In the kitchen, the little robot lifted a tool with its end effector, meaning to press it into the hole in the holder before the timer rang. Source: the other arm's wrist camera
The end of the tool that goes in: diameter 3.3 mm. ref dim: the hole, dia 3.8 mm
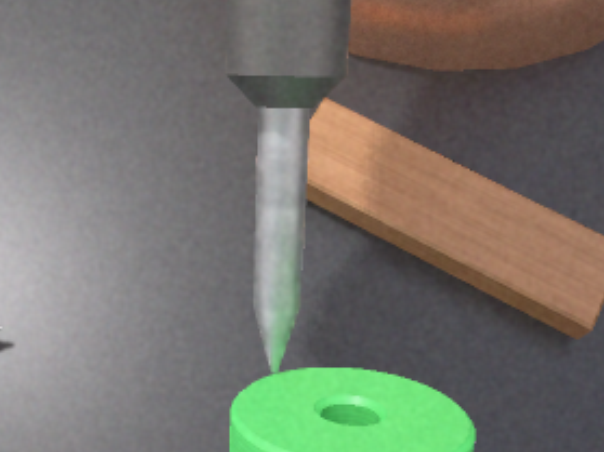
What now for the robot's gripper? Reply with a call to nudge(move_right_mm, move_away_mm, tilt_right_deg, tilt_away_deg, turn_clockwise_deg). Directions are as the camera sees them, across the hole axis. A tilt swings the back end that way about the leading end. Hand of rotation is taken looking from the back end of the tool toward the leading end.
nudge(5.3, -5.2, 0, 0, 0)
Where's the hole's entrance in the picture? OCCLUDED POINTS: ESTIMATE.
(350, 409)
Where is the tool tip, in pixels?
(274, 371)
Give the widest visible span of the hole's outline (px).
60 px
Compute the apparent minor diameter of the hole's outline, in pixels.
24 px
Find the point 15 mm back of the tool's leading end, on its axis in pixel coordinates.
(282, 160)
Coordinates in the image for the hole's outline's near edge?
(351, 422)
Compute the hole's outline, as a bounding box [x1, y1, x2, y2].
[321, 397, 380, 422]
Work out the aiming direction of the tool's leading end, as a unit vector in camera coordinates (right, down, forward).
[-0.01, 0.95, 0.31]
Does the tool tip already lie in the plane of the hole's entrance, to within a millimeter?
Yes
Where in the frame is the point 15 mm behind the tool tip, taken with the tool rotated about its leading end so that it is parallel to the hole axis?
(284, 160)
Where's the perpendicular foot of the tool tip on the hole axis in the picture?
(350, 407)
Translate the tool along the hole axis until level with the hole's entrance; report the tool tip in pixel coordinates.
(274, 373)
